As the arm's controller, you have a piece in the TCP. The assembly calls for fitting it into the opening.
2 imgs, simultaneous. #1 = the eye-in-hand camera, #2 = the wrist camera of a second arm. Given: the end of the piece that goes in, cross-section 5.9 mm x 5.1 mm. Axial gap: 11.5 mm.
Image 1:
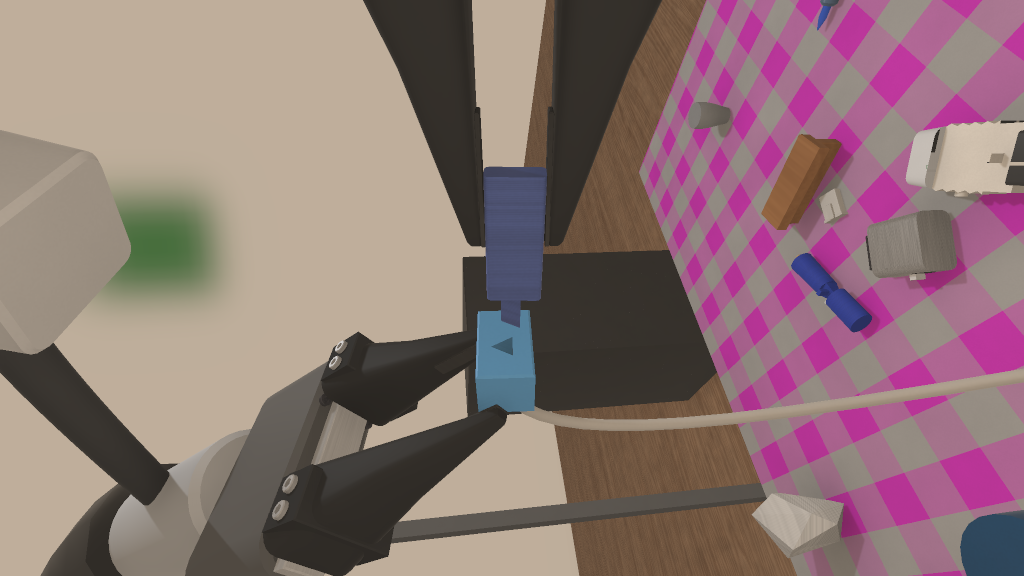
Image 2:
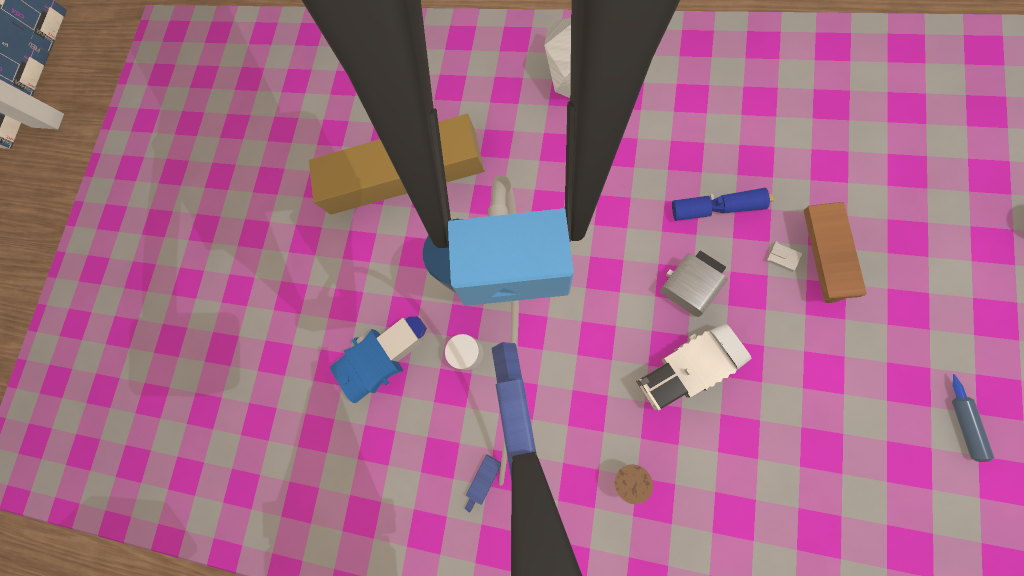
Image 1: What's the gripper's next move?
Tilt the piece's rear end 5° closer to the camera, pivoting on its tip. Move the piece 2.4 mm left and 1.5 mm farther from the camera. Then guide it straight in.
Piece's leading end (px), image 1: [513, 321]
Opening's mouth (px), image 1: [505, 346]
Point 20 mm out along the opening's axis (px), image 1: [503, 293]
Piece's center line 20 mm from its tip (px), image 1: [514, 257]
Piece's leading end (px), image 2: [503, 344]
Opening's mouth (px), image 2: [504, 293]
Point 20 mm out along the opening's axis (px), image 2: [512, 379]
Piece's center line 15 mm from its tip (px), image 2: [514, 410]
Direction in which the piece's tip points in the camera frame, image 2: [-0.17, -0.94, 0.28]
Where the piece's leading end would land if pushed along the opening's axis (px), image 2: [499, 296]
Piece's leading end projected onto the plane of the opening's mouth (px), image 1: [513, 350]
